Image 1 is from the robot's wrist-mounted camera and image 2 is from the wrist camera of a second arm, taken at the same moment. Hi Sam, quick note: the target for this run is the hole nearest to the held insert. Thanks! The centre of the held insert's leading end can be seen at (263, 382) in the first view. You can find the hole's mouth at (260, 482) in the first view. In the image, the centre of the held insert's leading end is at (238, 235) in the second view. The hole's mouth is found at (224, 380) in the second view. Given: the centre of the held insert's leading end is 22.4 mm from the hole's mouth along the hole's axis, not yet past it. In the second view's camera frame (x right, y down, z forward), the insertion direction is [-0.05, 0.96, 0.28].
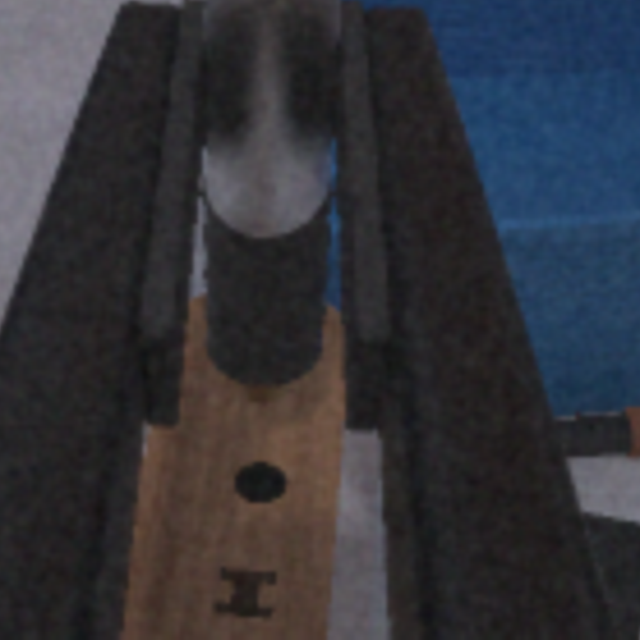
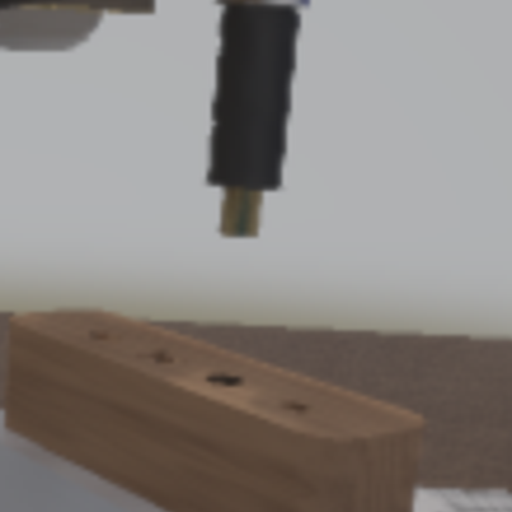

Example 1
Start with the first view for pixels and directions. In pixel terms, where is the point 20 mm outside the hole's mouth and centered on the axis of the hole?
(263, 394)
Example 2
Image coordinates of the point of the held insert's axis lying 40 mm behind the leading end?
(270, 107)
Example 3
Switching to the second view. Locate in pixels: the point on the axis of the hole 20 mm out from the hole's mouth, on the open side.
(237, 251)
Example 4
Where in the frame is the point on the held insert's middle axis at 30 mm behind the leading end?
(259, 25)
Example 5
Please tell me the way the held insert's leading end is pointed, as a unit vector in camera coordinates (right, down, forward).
[-0.05, 0.96, 0.28]
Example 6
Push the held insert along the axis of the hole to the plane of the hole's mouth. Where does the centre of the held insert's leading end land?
(224, 380)
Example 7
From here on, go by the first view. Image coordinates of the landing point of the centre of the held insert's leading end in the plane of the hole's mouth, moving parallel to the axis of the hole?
(260, 482)
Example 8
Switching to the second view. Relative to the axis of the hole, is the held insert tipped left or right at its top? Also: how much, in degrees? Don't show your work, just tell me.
0 deg
